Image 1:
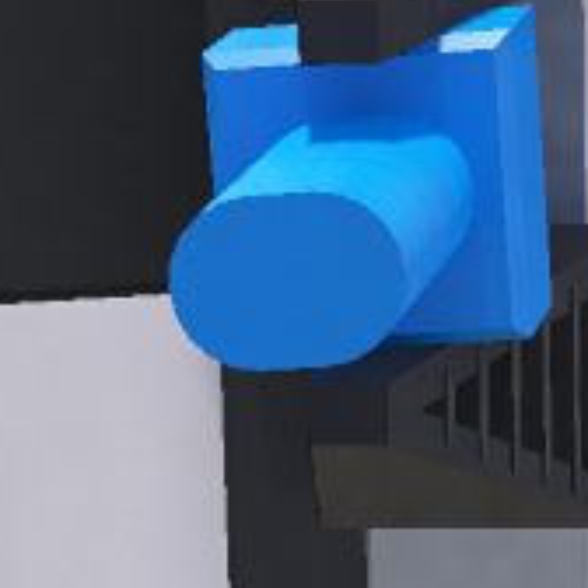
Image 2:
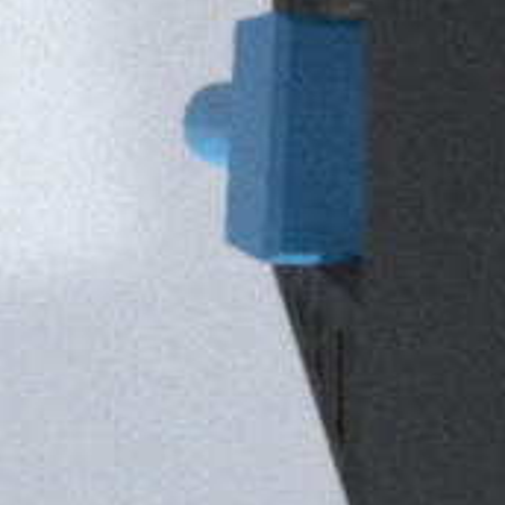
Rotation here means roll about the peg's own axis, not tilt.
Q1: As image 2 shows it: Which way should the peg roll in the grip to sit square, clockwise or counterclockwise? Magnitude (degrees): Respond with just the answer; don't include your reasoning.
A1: counterclockwise, 3°
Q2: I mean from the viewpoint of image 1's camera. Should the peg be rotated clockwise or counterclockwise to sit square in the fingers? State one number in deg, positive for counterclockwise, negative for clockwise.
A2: -3
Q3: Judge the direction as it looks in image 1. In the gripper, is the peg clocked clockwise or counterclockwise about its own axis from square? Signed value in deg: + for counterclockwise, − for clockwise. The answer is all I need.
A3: 3
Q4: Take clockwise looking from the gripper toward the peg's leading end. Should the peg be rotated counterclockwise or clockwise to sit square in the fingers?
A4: counterclockwise
